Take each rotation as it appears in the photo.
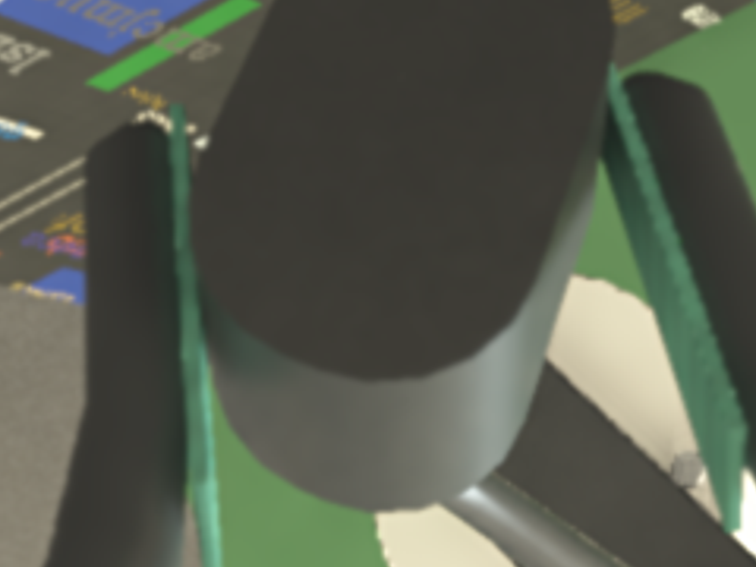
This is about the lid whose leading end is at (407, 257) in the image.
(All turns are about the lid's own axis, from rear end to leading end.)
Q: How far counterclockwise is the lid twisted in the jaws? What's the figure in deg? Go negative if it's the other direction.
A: -29
